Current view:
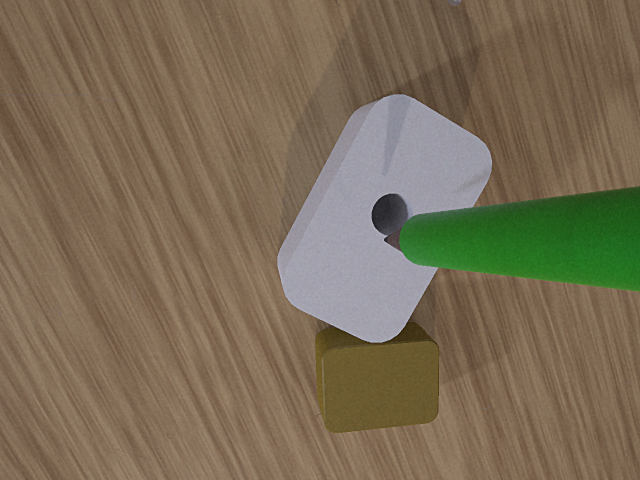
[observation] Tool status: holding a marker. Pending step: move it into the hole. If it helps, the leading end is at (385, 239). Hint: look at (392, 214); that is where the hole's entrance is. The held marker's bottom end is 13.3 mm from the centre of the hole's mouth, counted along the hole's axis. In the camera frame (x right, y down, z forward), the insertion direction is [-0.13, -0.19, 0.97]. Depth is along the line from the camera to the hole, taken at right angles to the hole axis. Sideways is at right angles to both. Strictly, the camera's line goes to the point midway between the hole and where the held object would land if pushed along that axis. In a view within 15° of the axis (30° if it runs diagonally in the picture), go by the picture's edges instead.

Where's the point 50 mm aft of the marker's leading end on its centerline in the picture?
(471, 239)
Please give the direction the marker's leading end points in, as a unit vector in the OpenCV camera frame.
[-0.21, -0.02, 0.98]
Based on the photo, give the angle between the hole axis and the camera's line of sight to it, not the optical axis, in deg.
18°
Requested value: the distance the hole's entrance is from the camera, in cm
16.3 cm
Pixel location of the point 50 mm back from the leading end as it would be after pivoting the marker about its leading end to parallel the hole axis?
(452, 283)
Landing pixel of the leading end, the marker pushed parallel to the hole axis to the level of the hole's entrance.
(375, 232)
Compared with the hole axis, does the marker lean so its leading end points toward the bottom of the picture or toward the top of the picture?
down
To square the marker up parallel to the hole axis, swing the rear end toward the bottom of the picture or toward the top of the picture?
down
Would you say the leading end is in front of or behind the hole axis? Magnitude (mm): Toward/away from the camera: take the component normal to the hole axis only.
in front, 2.3 mm
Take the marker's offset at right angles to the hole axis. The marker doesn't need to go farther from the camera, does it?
Yes, it does.
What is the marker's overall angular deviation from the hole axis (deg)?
11°
